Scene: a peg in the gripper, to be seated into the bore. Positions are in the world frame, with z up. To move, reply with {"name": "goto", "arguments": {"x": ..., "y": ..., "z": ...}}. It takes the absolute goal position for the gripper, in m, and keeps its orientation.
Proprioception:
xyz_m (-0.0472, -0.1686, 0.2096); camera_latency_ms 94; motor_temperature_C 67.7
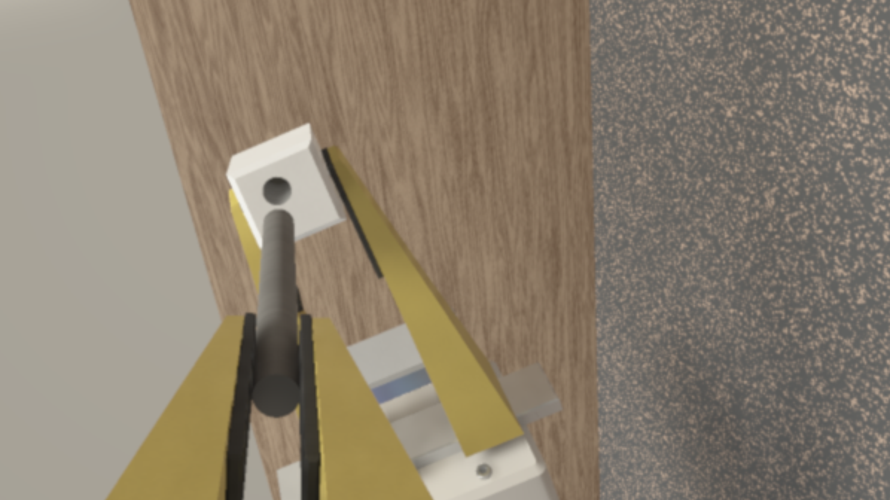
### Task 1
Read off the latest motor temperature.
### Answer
67.7 C

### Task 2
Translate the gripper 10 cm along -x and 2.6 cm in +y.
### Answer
{"name": "goto", "arguments": {"x": -0.1472, "y": -0.1426, "z": 0.2096}}
